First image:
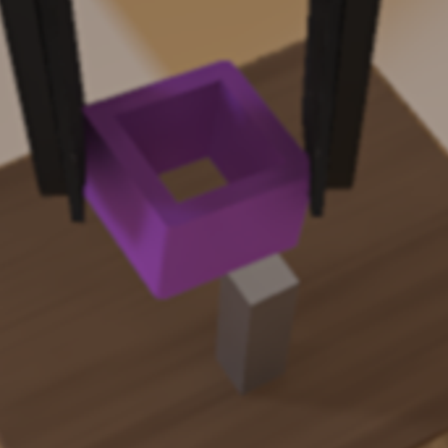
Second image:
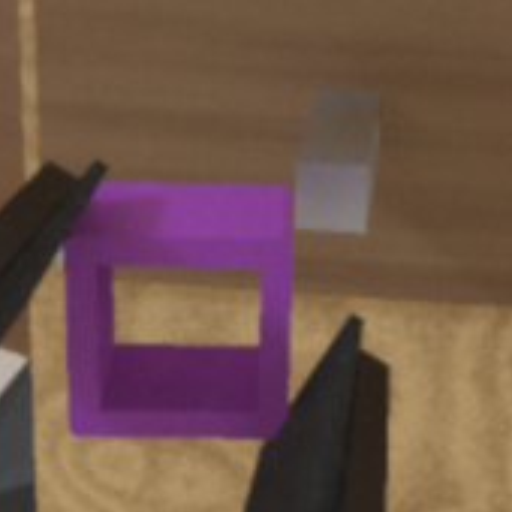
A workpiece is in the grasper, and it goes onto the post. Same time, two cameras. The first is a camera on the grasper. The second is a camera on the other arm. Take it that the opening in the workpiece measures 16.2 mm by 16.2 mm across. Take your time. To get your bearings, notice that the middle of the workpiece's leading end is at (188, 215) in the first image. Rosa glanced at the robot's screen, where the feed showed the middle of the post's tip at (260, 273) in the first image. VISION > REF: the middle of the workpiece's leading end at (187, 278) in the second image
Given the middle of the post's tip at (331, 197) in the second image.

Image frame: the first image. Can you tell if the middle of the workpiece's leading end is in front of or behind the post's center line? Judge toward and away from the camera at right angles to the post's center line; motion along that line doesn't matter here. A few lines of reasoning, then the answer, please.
The first image: leading end at (188, 215), post at (260, 273)
The second image: leading end at (187, 278), post at (331, 197)
Let g be the gap along the axis, d the offset away from the first image's camera, and s the offset to the right in the first image
s ≈ -11.0 mm
In the first image it looks 6.8 mm out along the axis: 0.58 g + 0.81 d + 0.04 s = 6.8
In the second image it looks 11.9 mm out along the axis: 0.39 g - 0.84 d + 0.38 s = 11.9
Solving: g = 23.8 mm, d = -8.1 mm
So: in front
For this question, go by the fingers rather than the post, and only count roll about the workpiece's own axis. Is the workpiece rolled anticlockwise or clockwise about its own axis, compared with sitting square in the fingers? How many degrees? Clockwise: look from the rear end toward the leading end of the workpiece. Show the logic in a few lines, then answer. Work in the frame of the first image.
Across its leading end, its midline runs from (116, 242) to (256, 189)
Square in the fingers, that would run from (106, 210) to (269, 220)
So it's rolled about 30° anticlockwise
So: 30° anticlockwise
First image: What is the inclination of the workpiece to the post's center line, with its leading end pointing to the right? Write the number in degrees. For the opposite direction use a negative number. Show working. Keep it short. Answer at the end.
Leading end at (188, 215)
10 mm back along its center line: (196, 164)
If it were straight, that would be at (189, 167)
The difference has a component of 6.5 px to the right
At about 7.69 px/mm, that's 6.5 / 7.69 = 0.8 mm
Its rear end leans asin(0.8 / 10) = 5° that way, so its leading end points to the left
So: -5
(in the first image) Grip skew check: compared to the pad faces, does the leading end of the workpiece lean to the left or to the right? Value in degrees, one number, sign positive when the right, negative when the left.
-7
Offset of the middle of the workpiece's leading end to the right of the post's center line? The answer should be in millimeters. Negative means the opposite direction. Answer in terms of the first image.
-11.0
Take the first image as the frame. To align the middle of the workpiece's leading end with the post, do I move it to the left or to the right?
right
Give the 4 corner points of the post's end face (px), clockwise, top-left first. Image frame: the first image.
(221, 264), (269, 241), (299, 282), (250, 305)
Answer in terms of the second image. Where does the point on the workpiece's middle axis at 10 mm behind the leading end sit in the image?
(181, 319)
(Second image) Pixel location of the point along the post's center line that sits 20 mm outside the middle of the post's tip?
(316, 267)
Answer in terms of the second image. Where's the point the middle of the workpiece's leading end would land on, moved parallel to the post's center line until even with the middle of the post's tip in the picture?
(220, 194)
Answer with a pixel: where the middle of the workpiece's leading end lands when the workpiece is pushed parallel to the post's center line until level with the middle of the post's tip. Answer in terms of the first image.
(186, 311)
